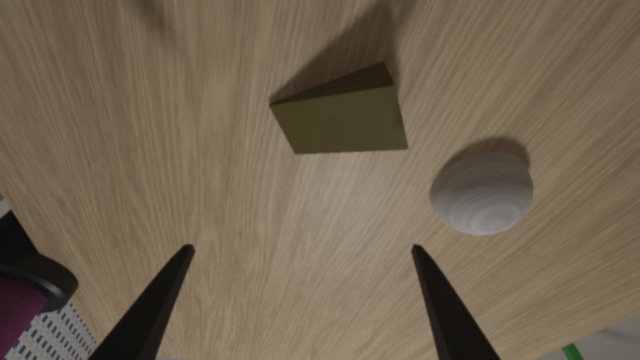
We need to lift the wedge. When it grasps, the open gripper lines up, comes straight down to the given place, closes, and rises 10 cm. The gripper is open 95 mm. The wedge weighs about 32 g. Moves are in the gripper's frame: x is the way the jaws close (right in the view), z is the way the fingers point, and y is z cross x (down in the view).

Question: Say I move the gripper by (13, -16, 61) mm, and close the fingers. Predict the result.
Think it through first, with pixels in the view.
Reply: Open fingertips: (246, 140) and (415, 140)
Their height above the table: 9 mm
Way in: clear.
The fingers overlap it by 14 mm from their tips.
They meet a corner or a slope.
That's too steep for friction to hold.
Answer: It slips out of the fingers as they lift.

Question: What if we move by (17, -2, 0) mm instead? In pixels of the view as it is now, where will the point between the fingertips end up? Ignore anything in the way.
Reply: (342, 245)

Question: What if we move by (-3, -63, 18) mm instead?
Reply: (287, 91)
